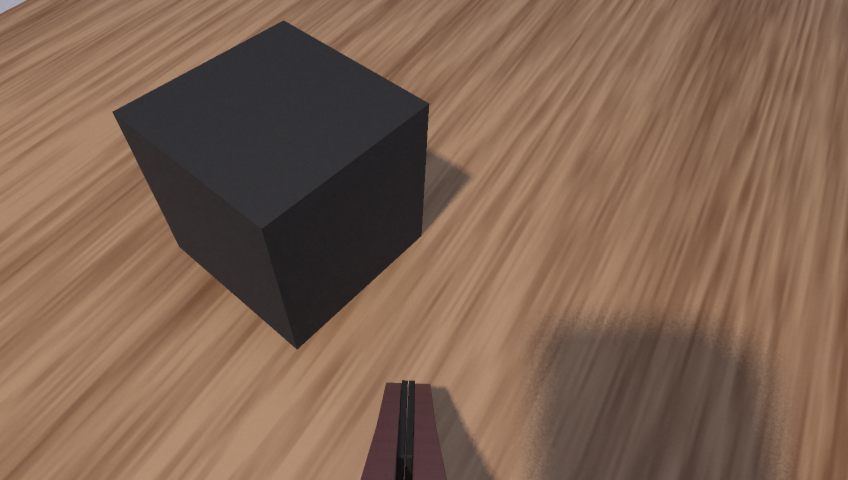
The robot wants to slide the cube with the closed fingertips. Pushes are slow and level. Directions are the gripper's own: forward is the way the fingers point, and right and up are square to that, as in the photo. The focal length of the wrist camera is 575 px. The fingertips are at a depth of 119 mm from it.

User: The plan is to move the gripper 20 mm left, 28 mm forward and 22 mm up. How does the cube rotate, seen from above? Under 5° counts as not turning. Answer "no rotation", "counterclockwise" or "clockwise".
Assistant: no rotation

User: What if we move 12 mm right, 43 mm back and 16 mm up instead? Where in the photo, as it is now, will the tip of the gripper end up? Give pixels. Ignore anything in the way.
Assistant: (498, 475)
